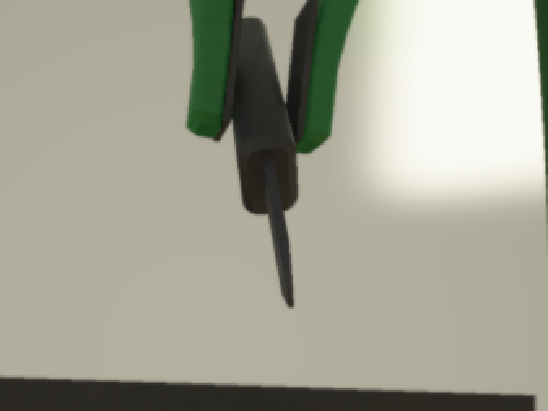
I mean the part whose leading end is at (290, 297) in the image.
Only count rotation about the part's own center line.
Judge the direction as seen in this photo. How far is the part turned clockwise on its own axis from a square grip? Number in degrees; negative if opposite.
-19
